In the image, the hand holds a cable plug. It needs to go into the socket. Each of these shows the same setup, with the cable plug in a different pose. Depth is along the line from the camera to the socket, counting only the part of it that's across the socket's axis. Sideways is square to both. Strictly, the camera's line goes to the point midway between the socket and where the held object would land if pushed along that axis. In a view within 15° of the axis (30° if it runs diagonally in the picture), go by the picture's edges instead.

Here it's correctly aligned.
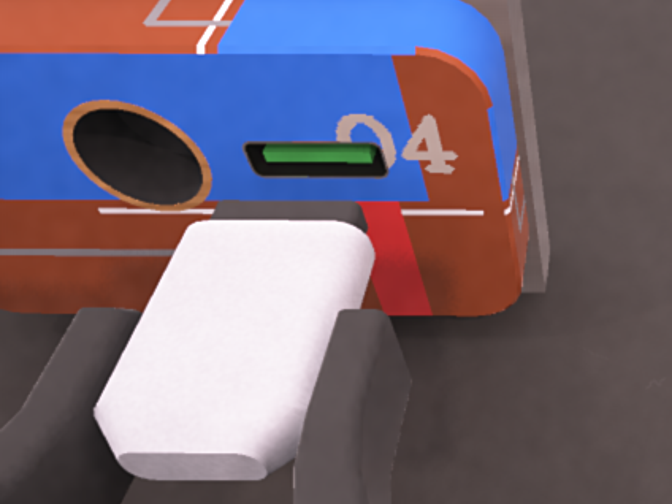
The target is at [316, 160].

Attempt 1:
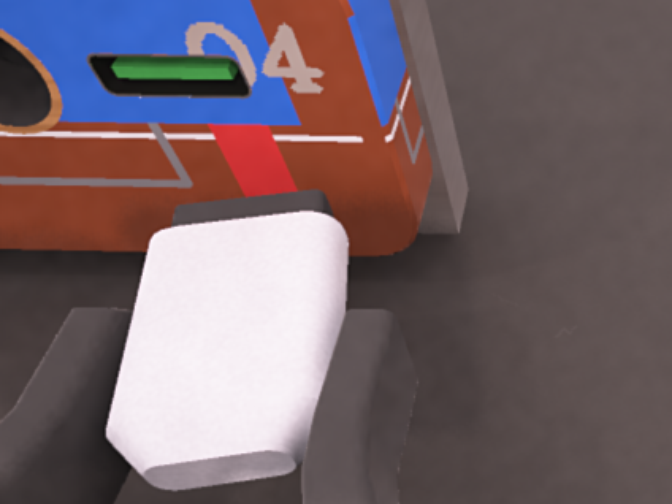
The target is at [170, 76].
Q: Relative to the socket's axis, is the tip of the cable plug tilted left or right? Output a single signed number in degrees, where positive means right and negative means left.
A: -9
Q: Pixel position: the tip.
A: [256, 211]

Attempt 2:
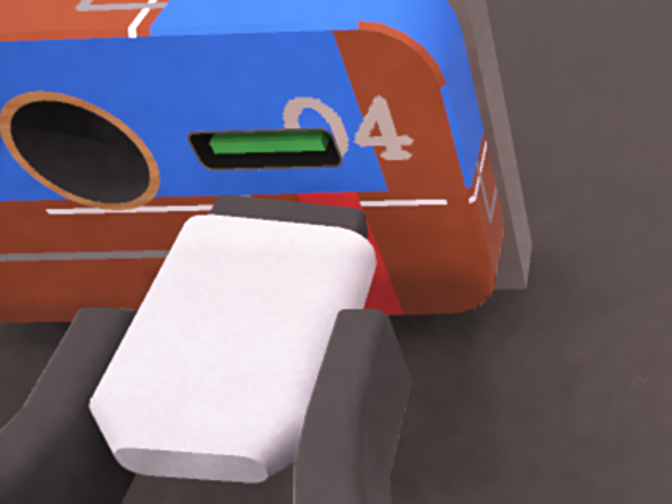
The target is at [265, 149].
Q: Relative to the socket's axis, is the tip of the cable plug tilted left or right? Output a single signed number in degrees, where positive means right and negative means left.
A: 0
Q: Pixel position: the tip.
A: [295, 216]

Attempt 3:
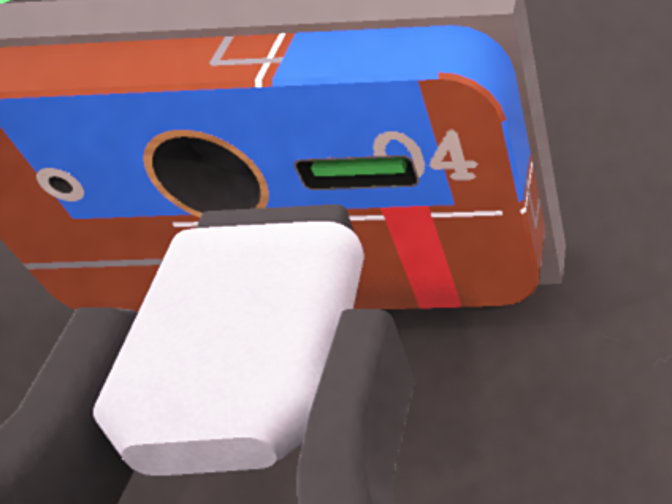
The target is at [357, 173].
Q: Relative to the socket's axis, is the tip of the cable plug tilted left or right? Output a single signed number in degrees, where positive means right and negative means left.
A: -3
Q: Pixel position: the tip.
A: [279, 223]

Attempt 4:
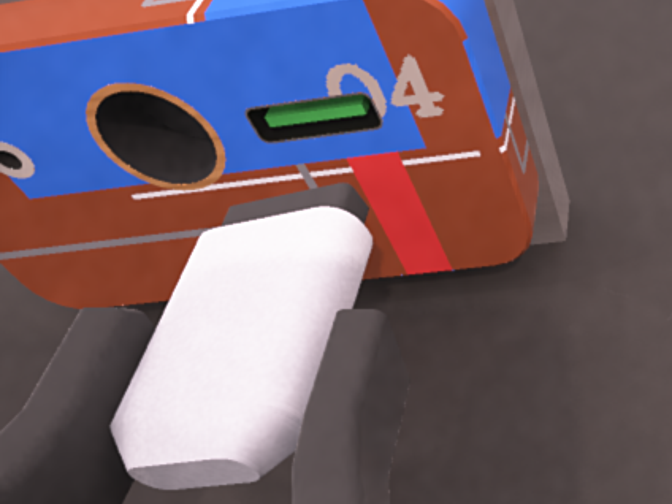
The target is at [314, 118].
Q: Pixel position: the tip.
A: [299, 208]

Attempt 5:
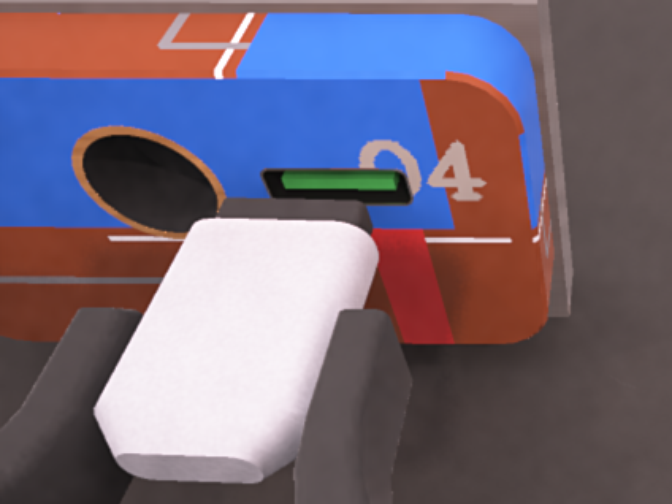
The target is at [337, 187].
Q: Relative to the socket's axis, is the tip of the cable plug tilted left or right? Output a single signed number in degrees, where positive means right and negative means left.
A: 1
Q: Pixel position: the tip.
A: [300, 213]
